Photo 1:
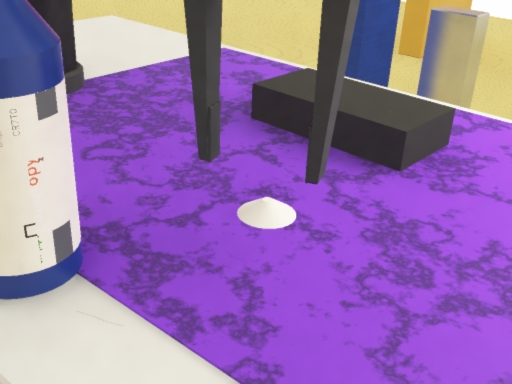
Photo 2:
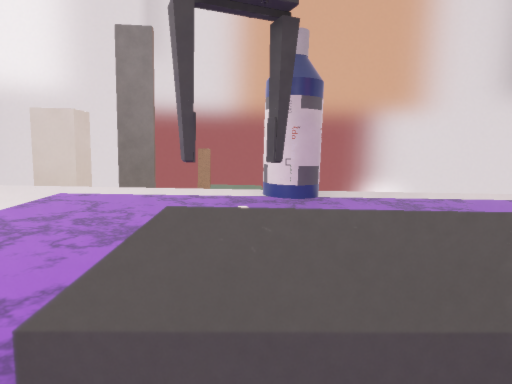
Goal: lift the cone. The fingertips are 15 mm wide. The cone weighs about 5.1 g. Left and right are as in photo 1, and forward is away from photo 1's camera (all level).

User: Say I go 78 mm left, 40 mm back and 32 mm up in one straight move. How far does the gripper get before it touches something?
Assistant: About 83 mm
